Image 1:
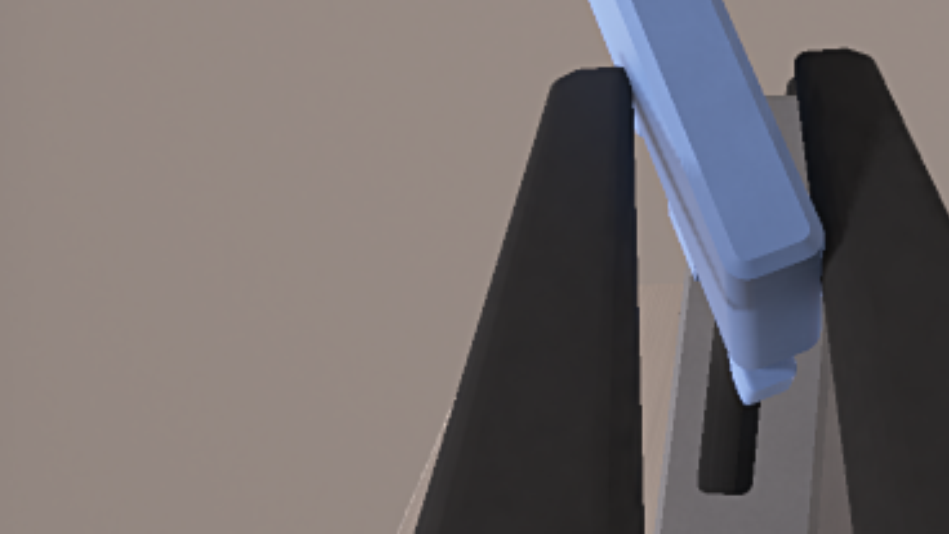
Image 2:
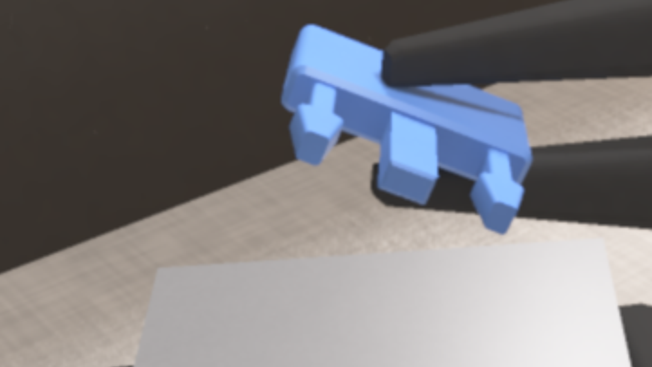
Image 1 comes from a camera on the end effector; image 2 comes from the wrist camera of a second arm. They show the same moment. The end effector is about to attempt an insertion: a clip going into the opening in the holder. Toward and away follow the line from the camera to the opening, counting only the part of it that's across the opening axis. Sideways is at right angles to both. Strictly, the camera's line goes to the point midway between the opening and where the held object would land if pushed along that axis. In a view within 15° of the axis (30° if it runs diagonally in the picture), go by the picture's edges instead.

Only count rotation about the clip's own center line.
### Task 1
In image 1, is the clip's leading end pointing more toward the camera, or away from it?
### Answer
away
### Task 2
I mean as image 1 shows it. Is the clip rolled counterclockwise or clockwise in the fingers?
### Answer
counterclockwise
